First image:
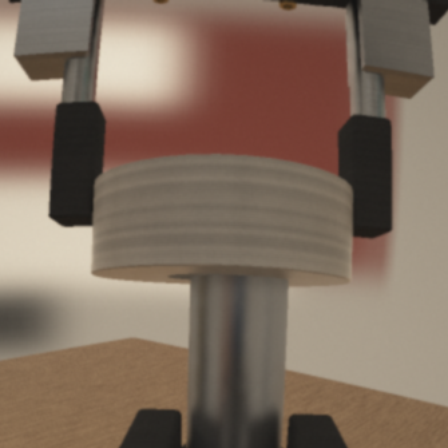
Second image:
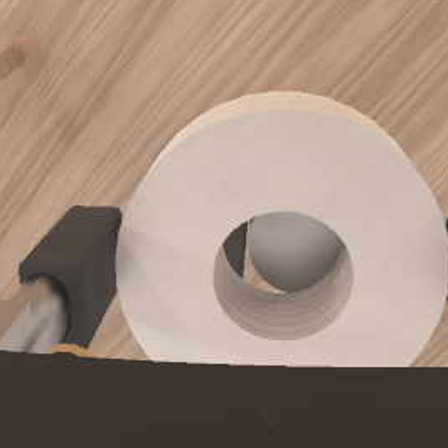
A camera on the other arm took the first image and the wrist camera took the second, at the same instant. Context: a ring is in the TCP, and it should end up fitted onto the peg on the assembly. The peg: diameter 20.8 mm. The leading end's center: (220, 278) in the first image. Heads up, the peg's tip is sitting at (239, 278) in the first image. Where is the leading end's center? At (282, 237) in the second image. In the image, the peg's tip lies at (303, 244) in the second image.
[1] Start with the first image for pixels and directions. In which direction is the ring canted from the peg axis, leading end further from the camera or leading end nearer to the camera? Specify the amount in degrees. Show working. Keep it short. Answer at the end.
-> Leading end at (220, 278)
10 mm back along its center line: (222, 231)
If it were straight, that would be at (222, 231)
The difference has a component of 0.0 px further from the camera
At about 0.71 px/mm, that's 0.0 / 0.71 = 0.0 mm
Its rear end leans asin(0.0 / 10) = 0° that way
Final answer: 0°

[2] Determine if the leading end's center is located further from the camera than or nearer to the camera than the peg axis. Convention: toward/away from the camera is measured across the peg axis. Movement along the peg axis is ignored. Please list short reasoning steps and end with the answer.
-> The first image: leading end at (220, 278), peg at (239, 278)
The second image: leading end at (282, 237), peg at (303, 244)
Let g be the gap along the axis, d the offset away from the first image's camera, and s the offset to the right in the first image
s ≈ -4.0 mm
In the first image it looks 0.1 mm out along the axis: 1.0 g - 0.07 d = 0.1
In the second image it looks -1.6 mm out along the axis: 0.35 g - 0.92 d + 0.18 s = -1.6
Solving: g = 0.2 mm, d = 1.0 mm
Final answer: further

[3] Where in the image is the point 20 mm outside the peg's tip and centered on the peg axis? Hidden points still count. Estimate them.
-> (242, 187)

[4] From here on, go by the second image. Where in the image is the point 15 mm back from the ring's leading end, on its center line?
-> (283, 268)

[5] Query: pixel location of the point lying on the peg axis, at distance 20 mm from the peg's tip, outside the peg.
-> (307, 288)

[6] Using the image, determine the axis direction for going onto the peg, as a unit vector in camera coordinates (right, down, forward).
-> [0.03, -0.29, 0.96]

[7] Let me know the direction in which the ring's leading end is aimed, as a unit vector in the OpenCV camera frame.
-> [0.03, -0.29, 0.96]

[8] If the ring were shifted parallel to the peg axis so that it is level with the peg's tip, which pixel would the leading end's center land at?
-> (282, 237)

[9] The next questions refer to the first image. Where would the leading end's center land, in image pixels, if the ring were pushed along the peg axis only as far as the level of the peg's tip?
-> (220, 278)

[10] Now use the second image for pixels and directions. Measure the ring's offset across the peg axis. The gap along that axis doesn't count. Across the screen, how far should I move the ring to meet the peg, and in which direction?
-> 3.8 mm to the right

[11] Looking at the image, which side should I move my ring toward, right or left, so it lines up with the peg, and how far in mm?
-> Right, 3.8 mm
